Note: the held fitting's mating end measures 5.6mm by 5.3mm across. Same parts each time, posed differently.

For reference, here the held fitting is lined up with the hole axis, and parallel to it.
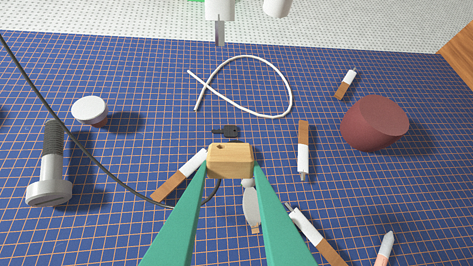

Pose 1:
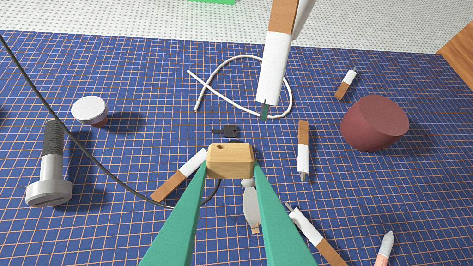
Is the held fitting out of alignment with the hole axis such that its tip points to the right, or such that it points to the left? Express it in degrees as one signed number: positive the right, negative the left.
-6

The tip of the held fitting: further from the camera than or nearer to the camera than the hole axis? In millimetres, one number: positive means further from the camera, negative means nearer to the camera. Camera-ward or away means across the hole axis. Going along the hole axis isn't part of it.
11.7

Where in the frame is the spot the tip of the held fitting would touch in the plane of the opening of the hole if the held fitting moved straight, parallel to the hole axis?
[261, 140]

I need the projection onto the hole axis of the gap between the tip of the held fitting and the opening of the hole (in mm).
16.9 mm

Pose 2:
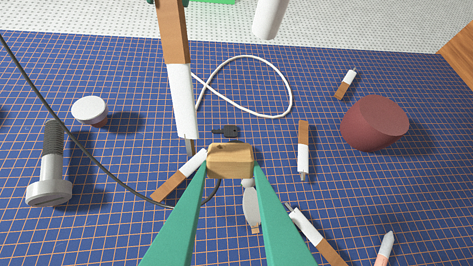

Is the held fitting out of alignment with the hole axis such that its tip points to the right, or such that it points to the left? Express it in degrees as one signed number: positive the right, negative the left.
3

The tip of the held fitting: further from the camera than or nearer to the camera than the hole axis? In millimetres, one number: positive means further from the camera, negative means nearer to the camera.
-9.6

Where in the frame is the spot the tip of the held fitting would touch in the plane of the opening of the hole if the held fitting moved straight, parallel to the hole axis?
[191, 155]

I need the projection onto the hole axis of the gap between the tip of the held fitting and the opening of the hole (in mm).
0.4 mm

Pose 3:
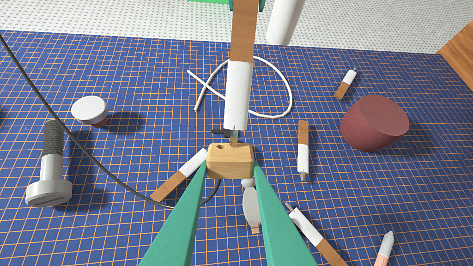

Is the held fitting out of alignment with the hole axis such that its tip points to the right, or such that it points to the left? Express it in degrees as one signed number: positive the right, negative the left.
-4

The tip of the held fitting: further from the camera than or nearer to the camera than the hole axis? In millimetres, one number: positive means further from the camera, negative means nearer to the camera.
0.1

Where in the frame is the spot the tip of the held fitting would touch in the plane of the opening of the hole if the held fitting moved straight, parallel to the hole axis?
[233, 146]

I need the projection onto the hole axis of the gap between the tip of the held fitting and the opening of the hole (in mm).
0.5 mm

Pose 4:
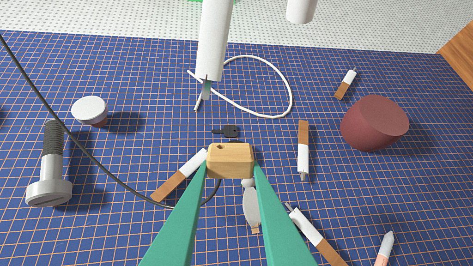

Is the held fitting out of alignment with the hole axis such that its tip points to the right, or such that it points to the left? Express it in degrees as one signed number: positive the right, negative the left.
-10

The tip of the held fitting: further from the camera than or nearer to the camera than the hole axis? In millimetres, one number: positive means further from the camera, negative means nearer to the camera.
-0.2

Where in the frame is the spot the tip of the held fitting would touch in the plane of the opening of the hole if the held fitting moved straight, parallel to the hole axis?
[207, 147]

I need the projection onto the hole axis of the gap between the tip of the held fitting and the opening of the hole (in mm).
34.7 mm

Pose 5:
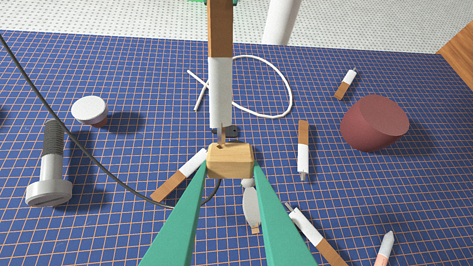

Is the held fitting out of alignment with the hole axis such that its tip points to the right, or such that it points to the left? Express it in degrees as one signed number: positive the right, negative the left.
0

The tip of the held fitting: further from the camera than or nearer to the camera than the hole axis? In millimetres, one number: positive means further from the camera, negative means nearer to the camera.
-0.2

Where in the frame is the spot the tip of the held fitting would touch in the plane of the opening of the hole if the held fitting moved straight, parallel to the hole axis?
[221, 146]

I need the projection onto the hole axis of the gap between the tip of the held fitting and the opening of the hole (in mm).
2.6 mm
